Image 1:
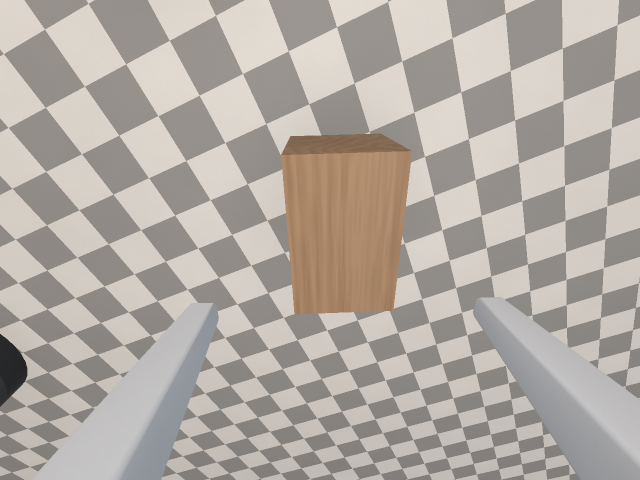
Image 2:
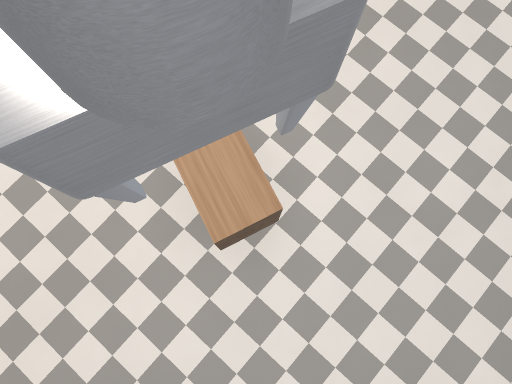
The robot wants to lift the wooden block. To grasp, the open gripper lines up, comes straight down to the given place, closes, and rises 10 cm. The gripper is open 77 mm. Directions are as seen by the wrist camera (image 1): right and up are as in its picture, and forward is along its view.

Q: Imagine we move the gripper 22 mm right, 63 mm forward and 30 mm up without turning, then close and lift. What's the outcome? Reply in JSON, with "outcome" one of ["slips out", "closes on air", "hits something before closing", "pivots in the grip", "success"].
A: {"outcome": "hits something before closing"}

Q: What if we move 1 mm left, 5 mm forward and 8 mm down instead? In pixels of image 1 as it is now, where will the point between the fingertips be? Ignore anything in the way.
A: (343, 331)

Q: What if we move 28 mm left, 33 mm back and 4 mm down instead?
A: (212, 370)
